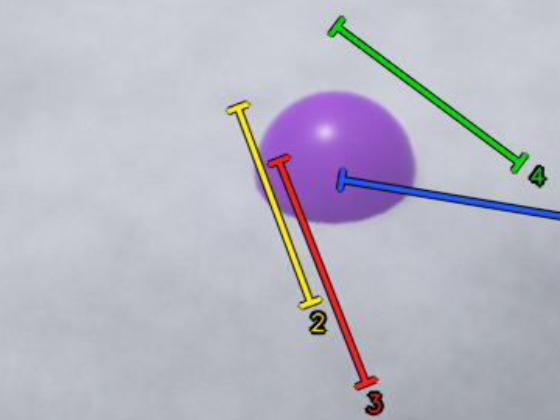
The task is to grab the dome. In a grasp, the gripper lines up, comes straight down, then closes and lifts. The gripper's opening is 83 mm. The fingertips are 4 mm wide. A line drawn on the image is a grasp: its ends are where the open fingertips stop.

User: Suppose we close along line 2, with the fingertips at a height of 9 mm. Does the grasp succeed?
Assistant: No
